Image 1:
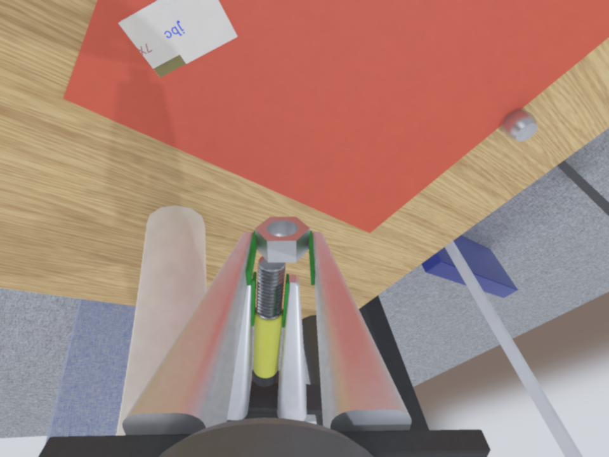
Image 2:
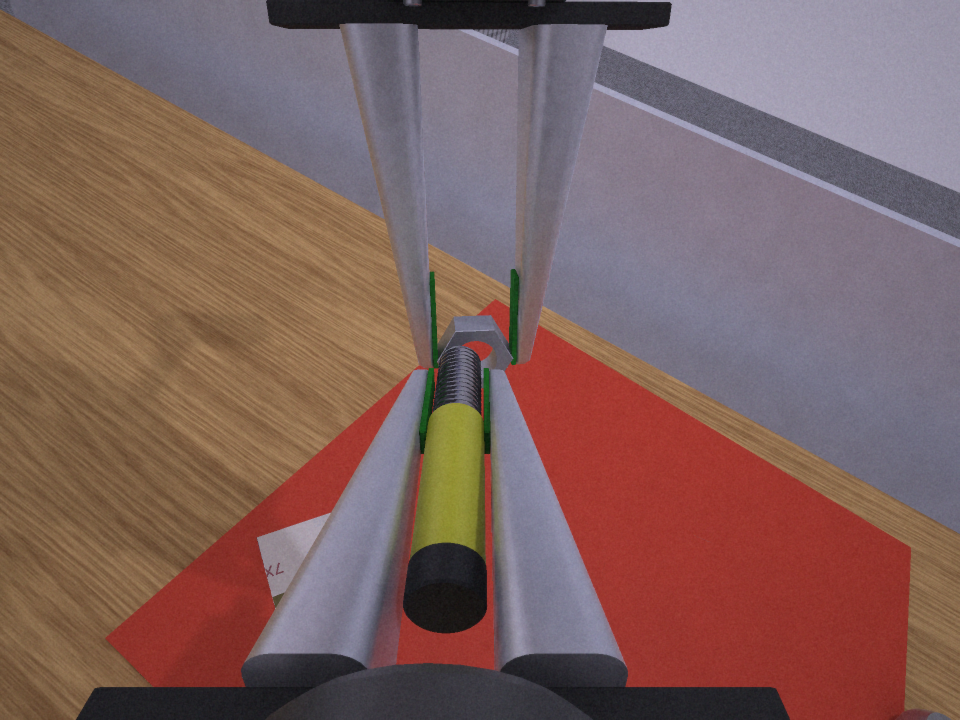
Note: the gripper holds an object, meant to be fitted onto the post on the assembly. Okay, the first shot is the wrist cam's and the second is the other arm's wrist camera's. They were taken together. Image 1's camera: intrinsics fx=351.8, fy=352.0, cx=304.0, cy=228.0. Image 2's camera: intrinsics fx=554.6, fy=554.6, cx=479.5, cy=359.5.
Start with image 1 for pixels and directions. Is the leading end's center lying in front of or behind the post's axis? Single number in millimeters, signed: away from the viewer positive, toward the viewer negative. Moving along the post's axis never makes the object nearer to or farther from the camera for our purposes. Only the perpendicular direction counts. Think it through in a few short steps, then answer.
Image 1: leading end at [283, 249], post at [272, 261]
Image 2: leading end at [475, 360], post at [460, 363]
Let g be the gap along the axis, d the offset away from image 1's camera, and s the offset to the right in image 1
s ≈ 5.6 mm
In image 1 it looks 7.1 mm out along the axis: 0.79 g + 0.61 d - 0.01 s = 7.1
In image 2 it looks 1.4 mm out along the axis: 0.51 g - 0.86 d + 0.06 s = 1.4
Solving: g = 6.9 mm, d = 2.8 mm
Final answer: 2.8
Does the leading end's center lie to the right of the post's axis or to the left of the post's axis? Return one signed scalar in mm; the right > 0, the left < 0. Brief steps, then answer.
Leading end at [283, 249], post at [272, 261]
Gap along the axis ≈ 6.9 mm
Pushed straight on, it lands at [282, 259]
Its miss has a component of 10.0 px to the right
Scale that way ≈ 1.78 px/mm
Offset = 10.0 / 1.78 = 5.6 mm
Final answer: 5.6
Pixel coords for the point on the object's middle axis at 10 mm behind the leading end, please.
[282, 233]
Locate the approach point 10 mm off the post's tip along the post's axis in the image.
[272, 246]
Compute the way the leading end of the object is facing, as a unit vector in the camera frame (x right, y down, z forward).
[-0.01, 0.86, 0.51]
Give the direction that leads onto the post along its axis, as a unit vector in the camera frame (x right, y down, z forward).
[-0.10, 0.84, 0.53]
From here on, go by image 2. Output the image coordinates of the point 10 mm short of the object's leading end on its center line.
[473, 348]
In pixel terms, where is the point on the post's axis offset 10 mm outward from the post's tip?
[460, 350]
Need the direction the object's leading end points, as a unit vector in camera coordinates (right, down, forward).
[0.09, 0.47, -0.88]
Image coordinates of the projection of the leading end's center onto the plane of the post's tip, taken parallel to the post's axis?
[475, 369]
